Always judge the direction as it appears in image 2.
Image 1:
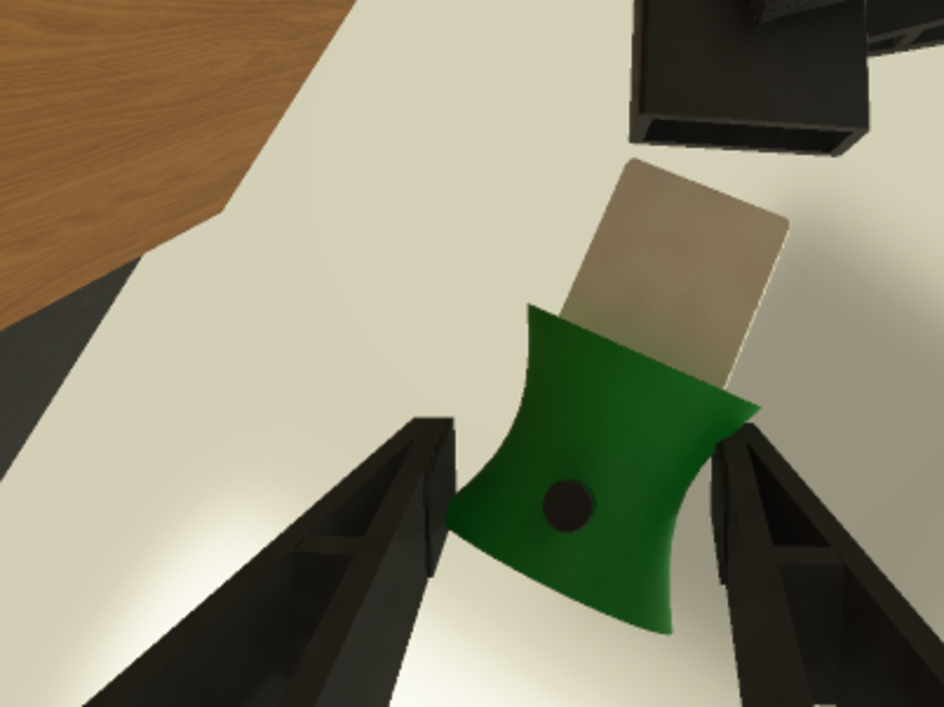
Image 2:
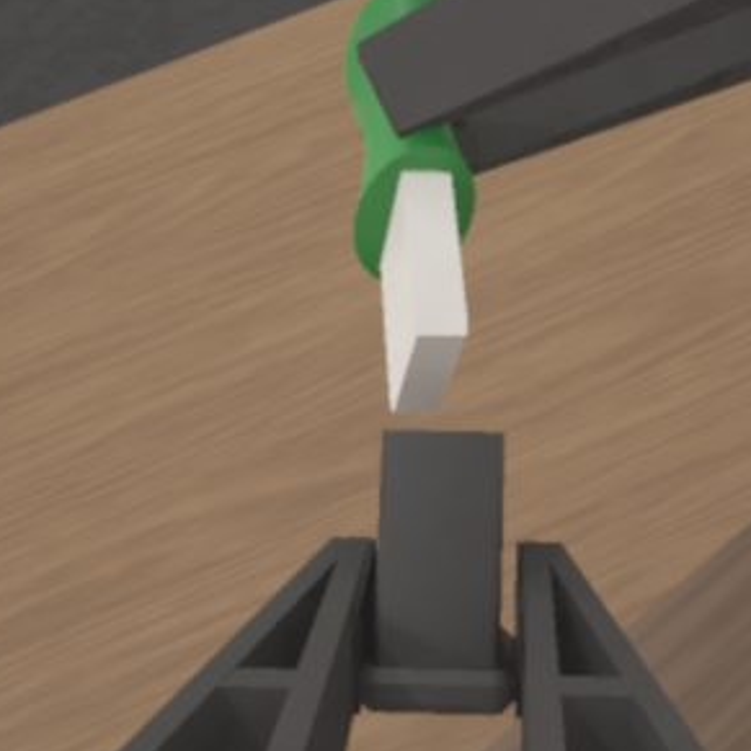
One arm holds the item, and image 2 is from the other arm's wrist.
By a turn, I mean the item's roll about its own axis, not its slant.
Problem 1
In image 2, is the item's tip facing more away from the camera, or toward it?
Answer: Toward
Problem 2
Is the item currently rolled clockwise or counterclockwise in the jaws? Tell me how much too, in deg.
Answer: 8 deg clockwise
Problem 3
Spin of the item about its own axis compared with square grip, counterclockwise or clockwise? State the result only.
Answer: Clockwise
